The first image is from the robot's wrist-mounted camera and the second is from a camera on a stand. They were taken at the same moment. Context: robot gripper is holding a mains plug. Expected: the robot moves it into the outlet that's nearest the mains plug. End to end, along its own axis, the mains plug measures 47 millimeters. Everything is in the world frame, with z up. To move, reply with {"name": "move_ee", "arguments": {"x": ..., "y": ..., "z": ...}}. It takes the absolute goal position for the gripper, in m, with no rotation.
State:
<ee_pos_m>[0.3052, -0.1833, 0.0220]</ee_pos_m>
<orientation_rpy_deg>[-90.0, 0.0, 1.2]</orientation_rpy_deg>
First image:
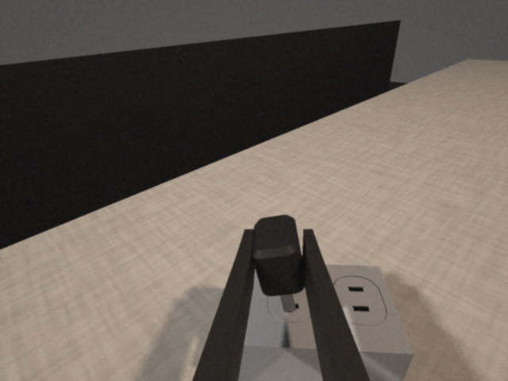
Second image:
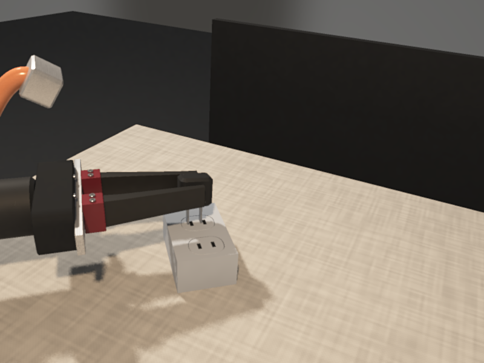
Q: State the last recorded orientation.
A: [-90.0, 0.0, 1.2]

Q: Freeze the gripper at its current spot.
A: {"name": "move_ee", "arguments": {"x": 0.3052, "y": -0.1833, "z": 0.0220}}
